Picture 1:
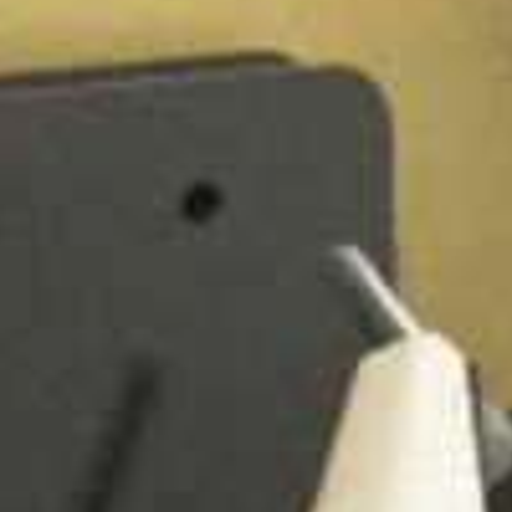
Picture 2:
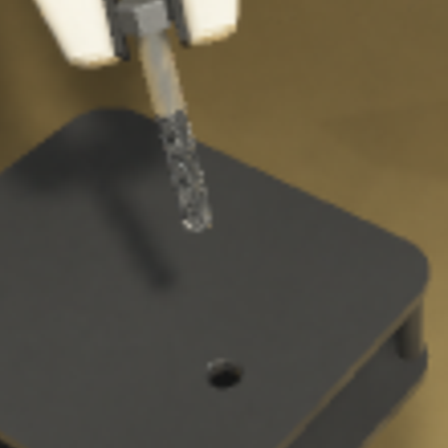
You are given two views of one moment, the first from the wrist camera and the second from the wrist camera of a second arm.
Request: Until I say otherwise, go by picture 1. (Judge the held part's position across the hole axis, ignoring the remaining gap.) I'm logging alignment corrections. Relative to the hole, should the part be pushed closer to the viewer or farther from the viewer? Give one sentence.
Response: It should be pushed closer to the viewer.

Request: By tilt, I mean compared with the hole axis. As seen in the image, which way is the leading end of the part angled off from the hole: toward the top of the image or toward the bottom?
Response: top

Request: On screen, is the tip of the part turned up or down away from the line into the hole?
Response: up

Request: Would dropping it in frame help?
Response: Yes

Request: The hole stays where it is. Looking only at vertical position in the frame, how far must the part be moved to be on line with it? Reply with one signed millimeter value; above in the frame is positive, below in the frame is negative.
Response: -1.1 mm

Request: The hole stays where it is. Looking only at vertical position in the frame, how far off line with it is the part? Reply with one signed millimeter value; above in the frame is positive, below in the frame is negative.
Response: +1.1 mm
